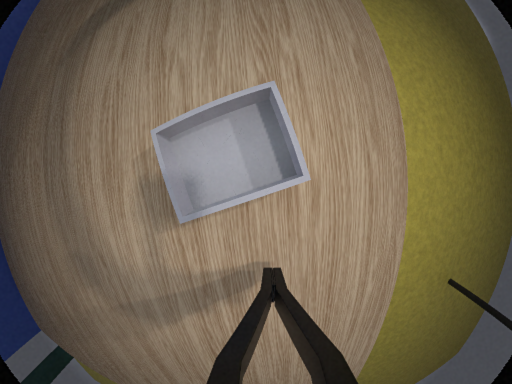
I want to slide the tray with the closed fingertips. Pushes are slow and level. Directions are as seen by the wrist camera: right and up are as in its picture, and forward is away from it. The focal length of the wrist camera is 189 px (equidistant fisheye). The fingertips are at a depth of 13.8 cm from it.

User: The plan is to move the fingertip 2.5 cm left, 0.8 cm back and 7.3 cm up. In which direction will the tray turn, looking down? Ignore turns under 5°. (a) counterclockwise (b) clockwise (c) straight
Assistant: c

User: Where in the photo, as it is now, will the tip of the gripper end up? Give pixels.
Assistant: (237, 181)

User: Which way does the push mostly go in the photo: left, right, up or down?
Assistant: up

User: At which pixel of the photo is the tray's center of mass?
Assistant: (228, 153)

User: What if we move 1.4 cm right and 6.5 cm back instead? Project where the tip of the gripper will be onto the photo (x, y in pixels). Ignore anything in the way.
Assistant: (309, 327)

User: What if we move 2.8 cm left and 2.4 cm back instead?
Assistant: (233, 290)

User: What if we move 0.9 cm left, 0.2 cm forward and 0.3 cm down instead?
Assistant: (260, 278)

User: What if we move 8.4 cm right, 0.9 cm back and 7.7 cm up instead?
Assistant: (376, 178)
